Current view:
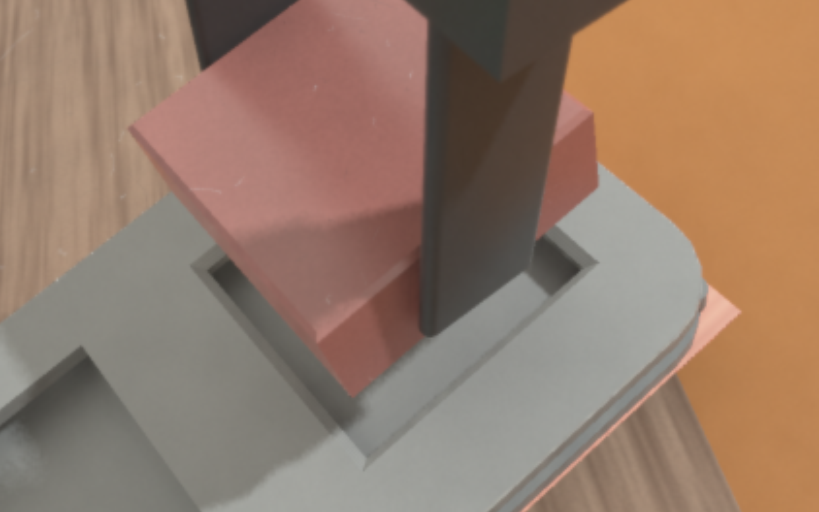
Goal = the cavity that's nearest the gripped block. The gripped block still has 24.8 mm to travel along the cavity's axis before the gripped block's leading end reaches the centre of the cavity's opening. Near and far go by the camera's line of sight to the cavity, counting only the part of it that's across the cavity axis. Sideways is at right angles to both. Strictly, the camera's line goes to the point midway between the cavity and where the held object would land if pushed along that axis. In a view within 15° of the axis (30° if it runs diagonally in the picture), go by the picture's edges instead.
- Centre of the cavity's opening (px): (385, 264)
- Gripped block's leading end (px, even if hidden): (379, 194)
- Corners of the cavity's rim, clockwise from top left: (203, 265), (404, 105), (582, 263), (364, 455)
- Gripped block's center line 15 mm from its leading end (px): (358, 142)
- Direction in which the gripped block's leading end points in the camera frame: [0.18, 0.51, 0.84]
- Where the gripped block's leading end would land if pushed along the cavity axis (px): (408, 265)
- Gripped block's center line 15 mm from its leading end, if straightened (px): (358, 142)

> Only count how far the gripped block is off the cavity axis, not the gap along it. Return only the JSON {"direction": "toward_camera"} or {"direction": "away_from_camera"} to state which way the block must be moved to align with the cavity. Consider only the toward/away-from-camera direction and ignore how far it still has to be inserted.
{"direction": "away_from_camera"}

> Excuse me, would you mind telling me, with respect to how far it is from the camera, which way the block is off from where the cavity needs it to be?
Too near the camera

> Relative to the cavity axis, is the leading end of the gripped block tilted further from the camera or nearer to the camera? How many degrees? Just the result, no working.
0°

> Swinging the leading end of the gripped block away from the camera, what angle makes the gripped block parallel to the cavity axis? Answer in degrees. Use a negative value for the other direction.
0

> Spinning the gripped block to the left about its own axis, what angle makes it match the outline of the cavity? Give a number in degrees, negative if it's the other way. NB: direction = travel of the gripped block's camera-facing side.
0
